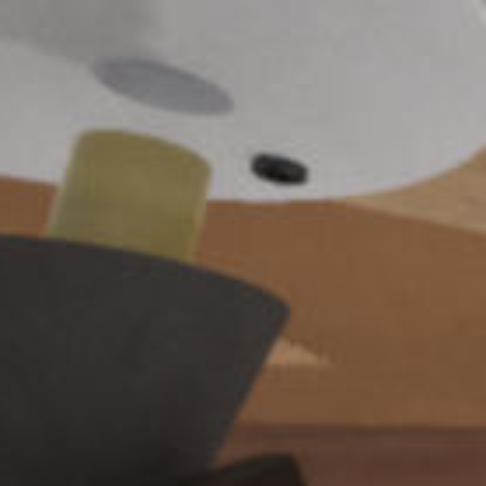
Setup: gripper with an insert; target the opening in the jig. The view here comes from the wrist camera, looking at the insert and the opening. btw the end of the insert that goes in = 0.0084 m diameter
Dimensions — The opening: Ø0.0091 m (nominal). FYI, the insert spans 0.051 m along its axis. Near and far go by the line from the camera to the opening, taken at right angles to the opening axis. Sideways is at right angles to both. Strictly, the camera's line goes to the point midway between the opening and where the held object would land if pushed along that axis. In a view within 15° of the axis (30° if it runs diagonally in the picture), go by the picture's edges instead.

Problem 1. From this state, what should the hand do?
It's lined up and straight, so push it straight in.
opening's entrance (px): x=164, y=88
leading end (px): x=147, y=153
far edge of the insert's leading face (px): x=142, y=169
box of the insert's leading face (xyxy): [78, 128, 210, 175]
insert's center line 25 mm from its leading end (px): x=69, y=442
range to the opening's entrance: 11.2 cm
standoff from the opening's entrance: 6 mm
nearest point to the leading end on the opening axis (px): x=147, y=153
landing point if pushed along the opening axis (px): x=164, y=88
